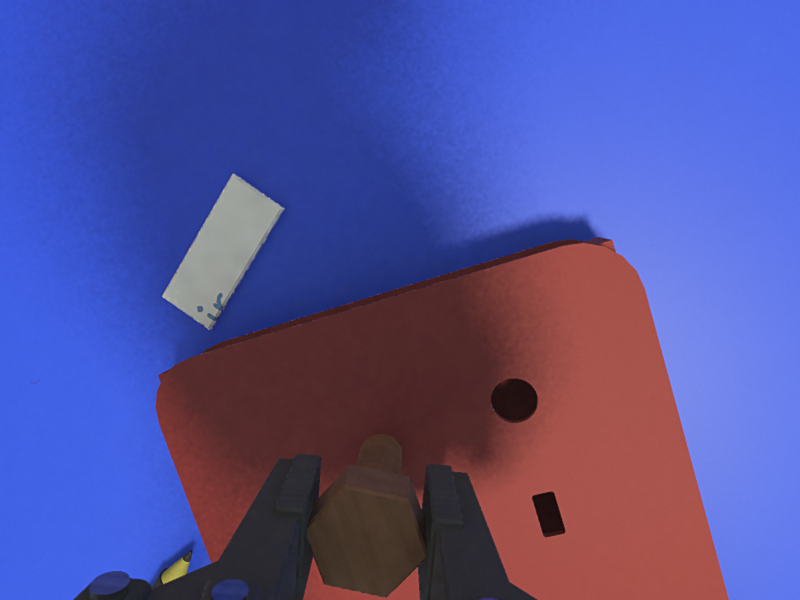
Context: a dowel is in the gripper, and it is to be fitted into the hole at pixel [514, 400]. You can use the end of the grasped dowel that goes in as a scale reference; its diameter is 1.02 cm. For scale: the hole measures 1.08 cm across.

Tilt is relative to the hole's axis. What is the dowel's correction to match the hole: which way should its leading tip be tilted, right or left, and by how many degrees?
Right, 6 degrees

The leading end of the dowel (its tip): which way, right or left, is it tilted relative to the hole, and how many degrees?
Left, 6°

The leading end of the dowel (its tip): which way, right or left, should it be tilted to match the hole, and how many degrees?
Right, 6°

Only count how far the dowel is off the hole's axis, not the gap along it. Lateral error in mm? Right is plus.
-29 mm

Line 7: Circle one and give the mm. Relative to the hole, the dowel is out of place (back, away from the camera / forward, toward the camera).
Back, away from the camera, 19 mm

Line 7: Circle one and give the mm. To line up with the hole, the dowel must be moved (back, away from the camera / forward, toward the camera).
Forward, toward the camera, 19 mm

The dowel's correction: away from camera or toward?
Toward the camera.
